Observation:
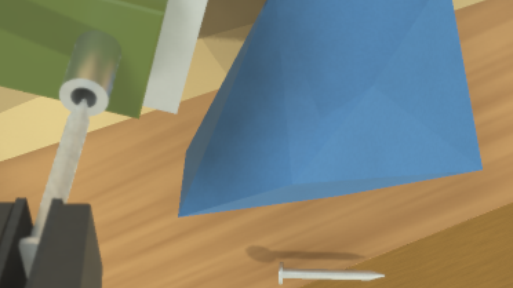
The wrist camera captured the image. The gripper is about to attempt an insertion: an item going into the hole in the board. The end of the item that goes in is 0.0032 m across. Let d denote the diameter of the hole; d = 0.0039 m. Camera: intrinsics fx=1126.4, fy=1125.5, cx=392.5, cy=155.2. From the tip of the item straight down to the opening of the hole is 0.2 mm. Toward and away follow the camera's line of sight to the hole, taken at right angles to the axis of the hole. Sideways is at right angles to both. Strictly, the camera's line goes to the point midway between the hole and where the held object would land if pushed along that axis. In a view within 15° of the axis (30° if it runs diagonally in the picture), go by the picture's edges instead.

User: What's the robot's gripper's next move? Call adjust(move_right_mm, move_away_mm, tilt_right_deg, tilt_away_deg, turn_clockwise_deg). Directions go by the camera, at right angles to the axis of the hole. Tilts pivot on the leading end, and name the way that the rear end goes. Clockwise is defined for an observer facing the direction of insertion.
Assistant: adjust(-0.2, -0.2, 0, 0, 0)
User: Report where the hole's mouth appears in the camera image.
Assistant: [83, 97]
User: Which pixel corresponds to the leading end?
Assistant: [84, 100]
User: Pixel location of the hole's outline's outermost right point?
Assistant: [96, 101]
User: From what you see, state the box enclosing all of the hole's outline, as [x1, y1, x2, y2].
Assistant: [70, 87, 97, 107]
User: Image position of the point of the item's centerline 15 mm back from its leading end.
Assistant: [64, 167]
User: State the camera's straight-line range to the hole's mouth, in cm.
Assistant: 17.4 cm
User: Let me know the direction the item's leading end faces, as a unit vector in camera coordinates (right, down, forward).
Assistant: [-0.02, -0.66, 0.75]
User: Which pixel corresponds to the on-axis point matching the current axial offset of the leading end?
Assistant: [83, 98]
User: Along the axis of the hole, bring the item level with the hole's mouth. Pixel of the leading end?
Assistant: [84, 99]
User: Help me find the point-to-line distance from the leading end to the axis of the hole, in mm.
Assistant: 0.3
